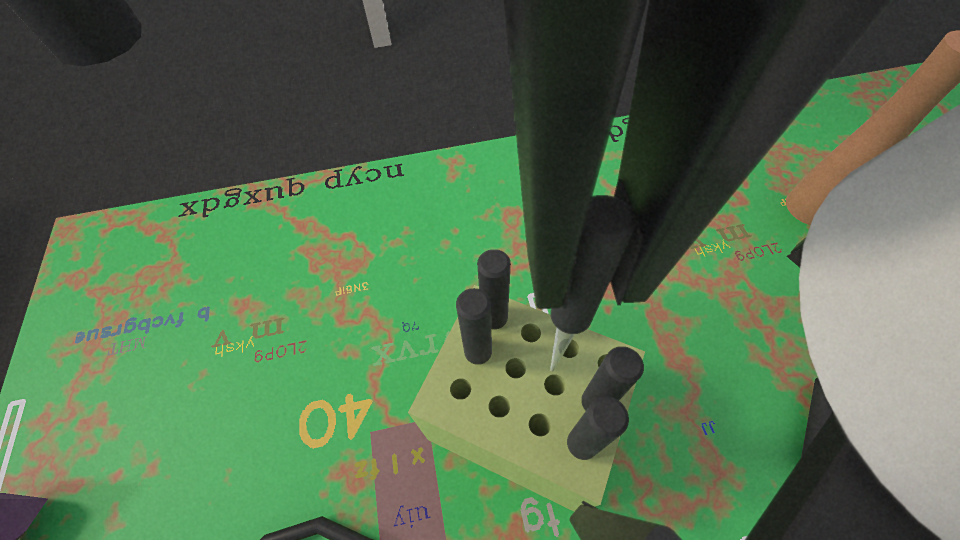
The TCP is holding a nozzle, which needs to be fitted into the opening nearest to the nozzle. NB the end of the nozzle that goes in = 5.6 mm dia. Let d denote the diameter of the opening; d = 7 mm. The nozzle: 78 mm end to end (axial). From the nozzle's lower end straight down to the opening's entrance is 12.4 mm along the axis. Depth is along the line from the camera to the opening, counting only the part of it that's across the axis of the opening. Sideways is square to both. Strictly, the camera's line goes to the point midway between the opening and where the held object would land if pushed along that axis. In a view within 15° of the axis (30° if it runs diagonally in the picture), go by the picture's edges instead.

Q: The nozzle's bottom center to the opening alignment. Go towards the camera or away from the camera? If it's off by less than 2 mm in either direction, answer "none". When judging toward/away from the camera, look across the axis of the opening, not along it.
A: none
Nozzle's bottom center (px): [552, 369]
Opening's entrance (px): [554, 384]
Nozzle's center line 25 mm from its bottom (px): [562, 339]
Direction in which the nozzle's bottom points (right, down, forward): [0.03, 0.50, 0.87]
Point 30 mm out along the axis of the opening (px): [567, 353]
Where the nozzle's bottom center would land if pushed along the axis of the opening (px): [548, 381]
